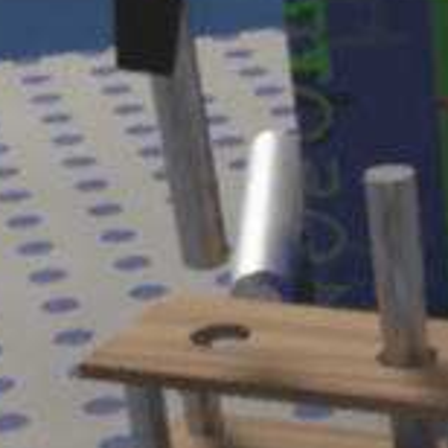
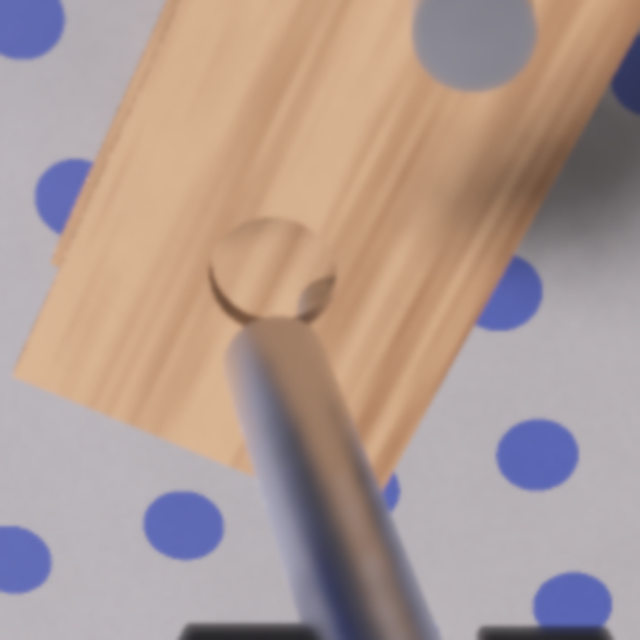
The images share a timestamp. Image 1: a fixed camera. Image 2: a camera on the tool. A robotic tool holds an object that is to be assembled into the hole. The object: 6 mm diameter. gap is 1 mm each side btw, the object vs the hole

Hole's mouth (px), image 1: x=220, y=335
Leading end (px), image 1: x=205, y=258
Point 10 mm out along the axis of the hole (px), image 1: x=210, y=263
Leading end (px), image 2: x=274, y=362
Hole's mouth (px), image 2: x=273, y=276
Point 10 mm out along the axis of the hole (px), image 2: x=264, y=347
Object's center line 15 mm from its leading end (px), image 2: x=319, y=490
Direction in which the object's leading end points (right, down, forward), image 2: [-0.20, -0.48, 0.86]
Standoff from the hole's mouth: 11.0 mm
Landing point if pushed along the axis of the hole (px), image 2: x=283, y=283
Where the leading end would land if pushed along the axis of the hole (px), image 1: x=216, y=337

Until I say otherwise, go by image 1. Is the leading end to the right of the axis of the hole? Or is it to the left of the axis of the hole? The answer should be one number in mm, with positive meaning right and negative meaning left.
-0.5

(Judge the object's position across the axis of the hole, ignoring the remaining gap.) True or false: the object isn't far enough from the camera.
True

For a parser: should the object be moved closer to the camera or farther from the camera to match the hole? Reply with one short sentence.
It should be moved farther from the camera.

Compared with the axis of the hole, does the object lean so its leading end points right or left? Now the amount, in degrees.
1.2 degrees right

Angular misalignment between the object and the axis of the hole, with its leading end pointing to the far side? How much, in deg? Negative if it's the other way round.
12.0

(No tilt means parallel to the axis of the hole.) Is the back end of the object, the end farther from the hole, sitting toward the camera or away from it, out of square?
Toward the camera
